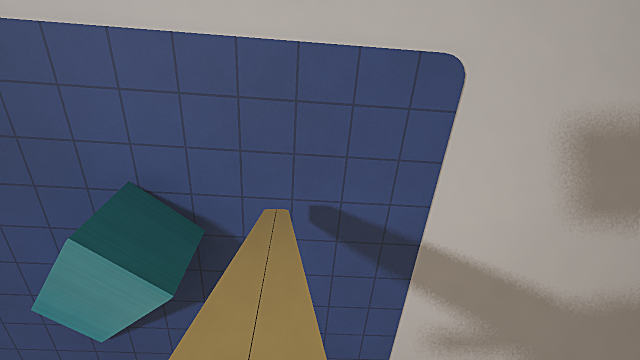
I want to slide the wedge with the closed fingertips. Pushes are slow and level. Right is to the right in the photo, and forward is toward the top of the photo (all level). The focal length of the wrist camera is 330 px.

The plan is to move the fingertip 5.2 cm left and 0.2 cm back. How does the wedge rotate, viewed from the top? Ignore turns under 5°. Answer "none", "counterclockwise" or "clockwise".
counterclockwise

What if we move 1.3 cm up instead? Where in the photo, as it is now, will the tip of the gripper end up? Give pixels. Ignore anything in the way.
(273, 239)

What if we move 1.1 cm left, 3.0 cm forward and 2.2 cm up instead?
(214, 163)
